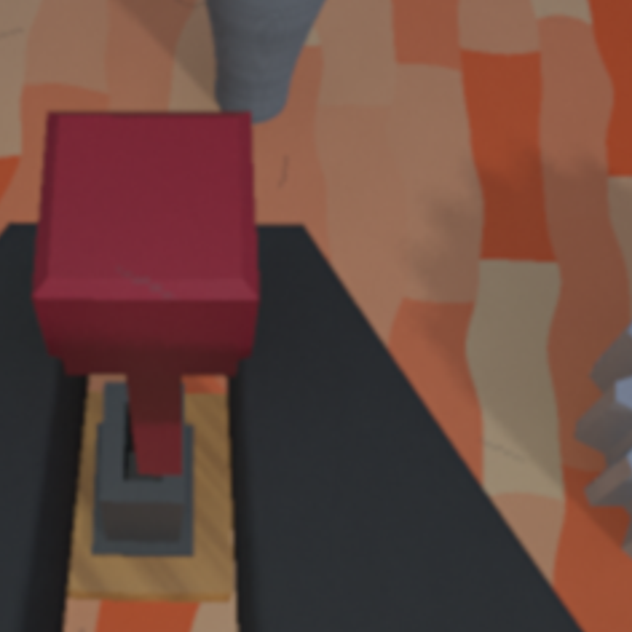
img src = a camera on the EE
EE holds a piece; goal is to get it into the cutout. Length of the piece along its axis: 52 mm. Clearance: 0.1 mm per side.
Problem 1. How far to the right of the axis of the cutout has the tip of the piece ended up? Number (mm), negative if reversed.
+2.0

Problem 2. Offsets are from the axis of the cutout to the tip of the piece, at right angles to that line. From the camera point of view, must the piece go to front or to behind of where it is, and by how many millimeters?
To behind, 4.7 mm

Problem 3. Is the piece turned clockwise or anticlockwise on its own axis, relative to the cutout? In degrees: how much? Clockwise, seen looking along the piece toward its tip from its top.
0 deg

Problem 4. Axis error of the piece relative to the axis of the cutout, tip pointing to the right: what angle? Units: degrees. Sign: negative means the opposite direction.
+1

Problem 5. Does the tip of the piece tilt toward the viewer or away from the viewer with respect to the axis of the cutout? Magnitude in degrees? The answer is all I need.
0 deg

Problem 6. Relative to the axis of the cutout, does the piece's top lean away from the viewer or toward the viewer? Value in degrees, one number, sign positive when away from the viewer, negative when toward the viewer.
0
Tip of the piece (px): (160, 429)
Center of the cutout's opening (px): (143, 441)
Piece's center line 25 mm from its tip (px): (155, 345)
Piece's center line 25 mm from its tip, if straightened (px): (163, 345)
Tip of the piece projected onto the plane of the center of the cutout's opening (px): (159, 477)
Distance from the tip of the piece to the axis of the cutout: 5.1 mm
